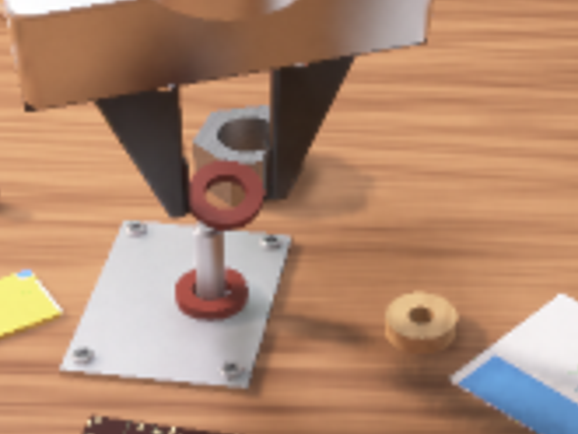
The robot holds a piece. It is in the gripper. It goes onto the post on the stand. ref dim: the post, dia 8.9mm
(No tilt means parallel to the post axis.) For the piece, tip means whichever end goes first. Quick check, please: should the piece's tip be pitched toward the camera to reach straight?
Yes
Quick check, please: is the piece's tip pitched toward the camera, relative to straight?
No
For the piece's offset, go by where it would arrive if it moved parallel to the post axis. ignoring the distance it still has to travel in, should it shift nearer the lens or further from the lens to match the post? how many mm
further from the lens, 3.2 mm
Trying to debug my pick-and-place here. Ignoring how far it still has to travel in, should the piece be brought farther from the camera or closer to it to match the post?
Farther
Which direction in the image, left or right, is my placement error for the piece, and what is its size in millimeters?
Right, 5.5 mm
